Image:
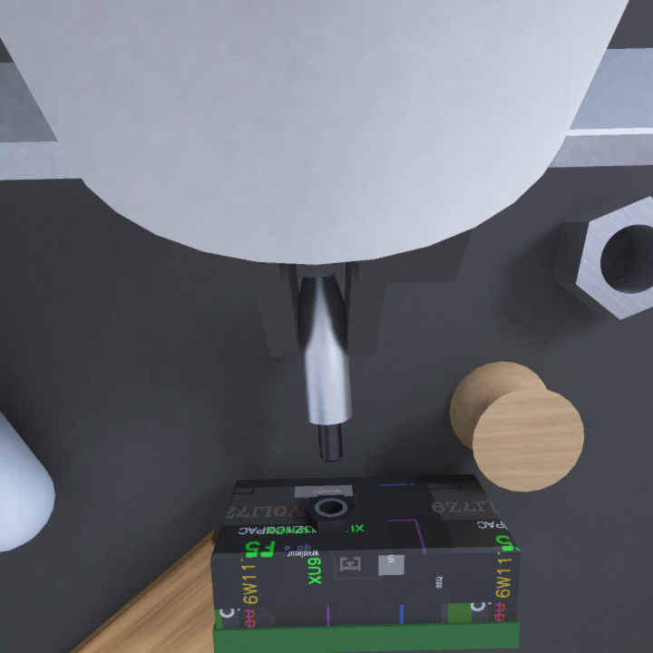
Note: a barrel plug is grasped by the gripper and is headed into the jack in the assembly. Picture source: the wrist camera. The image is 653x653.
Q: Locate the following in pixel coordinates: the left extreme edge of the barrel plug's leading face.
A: (323, 458)

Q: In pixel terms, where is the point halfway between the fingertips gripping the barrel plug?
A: (322, 326)

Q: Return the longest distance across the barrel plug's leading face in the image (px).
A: 16 px

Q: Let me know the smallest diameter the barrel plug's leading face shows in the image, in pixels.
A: 7 px

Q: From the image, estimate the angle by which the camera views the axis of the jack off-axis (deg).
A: 58°

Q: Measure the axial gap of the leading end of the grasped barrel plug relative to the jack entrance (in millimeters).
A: 10.6 mm

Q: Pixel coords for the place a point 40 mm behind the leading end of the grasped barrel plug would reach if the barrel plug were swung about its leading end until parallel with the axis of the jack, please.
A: (328, 293)

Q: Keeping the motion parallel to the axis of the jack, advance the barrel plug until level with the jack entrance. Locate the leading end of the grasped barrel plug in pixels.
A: (332, 498)

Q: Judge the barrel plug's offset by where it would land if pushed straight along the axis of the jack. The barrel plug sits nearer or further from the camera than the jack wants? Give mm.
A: Further, 4.1 mm.

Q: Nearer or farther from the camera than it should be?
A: farther
